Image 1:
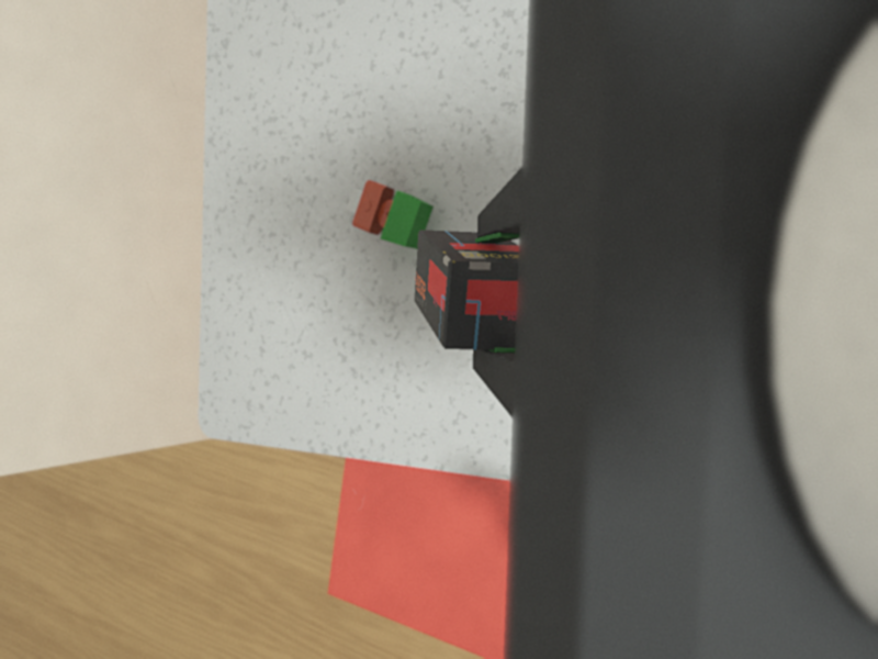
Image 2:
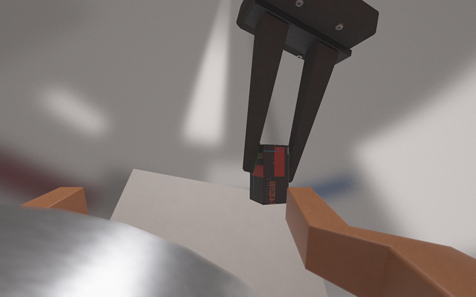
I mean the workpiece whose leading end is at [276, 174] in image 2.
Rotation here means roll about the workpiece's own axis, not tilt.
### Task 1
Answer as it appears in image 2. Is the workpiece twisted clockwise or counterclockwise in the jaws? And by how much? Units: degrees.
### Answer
Counterclockwise, 13.7°
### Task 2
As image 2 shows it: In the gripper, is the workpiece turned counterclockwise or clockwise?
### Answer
Counterclockwise
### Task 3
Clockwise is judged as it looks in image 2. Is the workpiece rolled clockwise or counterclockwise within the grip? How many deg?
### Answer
Counterclockwise, 13.7°
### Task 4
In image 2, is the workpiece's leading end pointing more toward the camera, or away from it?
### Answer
Toward
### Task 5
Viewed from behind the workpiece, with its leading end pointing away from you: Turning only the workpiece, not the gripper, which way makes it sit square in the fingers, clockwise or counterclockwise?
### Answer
Counterclockwise
